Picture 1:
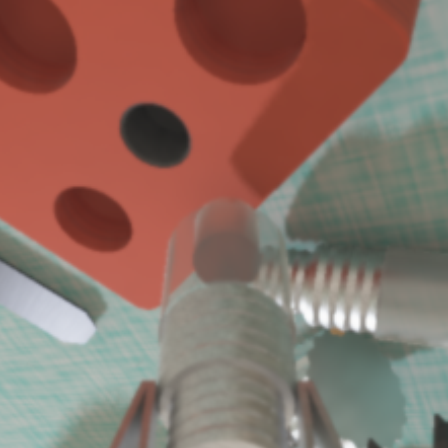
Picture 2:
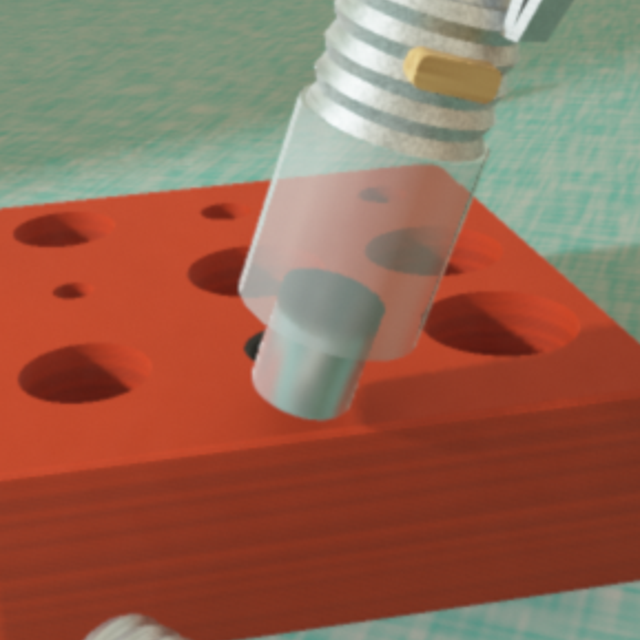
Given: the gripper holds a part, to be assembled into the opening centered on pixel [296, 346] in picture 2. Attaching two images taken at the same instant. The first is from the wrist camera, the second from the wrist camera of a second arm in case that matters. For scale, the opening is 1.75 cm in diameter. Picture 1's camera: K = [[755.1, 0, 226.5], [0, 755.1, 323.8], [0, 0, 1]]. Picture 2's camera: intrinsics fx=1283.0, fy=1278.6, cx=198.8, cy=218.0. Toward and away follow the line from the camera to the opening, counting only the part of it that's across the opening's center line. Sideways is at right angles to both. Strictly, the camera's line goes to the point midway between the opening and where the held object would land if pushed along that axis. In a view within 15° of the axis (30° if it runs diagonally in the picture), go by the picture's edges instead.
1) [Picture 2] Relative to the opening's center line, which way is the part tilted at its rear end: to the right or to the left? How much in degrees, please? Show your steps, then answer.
Tip at x=300, y=391
50 mm back along its center line: x=397, y=112
If it were straight, that would be at x=288, y=95
The difference has a component of 108.1 px to the right
At about 6.72 px/mm, that's 108.1 / 6.72 = 16.1 mm
Its rear end leans asin(16.1 / 50) = 19° that way, so its tip points to the left
Answer: Right, 19°
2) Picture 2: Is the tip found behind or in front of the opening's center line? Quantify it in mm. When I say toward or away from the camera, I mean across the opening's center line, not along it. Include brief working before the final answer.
Picture 2: tip at x=300, y=391, opening at x=296, y=346
Picture 1: tip at x=227, y=224, opening at x=155, y=136
Let g be the gap along the axis, d the offset away from picture 2's camera, and s the offset to the right in picture 2
s ≈ 0.4 mm
In picture 2 it looks -7.4 mm out along the axis: 0.9 g + 0.43 d = -7.4
In picture 1 it looks 27.6 mm across the axis (right is positive): -0.96 d + 0.28 s = 27.6
Solving: g = 5.5 mm, d = -28.6 mm
Answer: In front, 28.6 mm
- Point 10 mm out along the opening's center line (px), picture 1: x=141, y=159
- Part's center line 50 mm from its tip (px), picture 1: x=227, y=342
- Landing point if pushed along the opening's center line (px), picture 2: x=301, y=421
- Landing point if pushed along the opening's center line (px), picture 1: x=232, y=211
